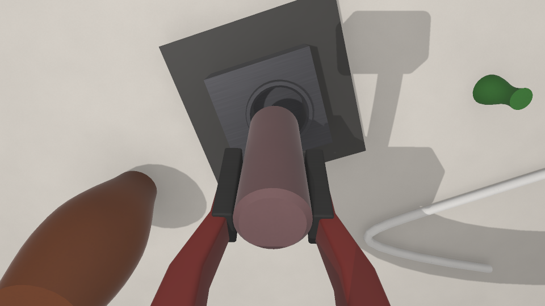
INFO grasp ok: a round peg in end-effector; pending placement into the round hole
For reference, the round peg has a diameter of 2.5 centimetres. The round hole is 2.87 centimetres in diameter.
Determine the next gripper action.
Tilt the round peg's tail end 3° right and 6° to the near side, pivoting on its tip. Move the round peg 3.6 mm right and 4.7 mm to the near side. Then guide it straight in.
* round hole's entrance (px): [279, 115]
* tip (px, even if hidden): [274, 127]
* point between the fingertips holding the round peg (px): [273, 162]
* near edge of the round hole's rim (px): [275, 88]
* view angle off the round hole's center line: 16°
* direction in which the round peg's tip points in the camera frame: [0.01, -0.49, 0.87]
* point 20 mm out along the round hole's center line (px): [281, 127]
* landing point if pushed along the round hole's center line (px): [273, 124]
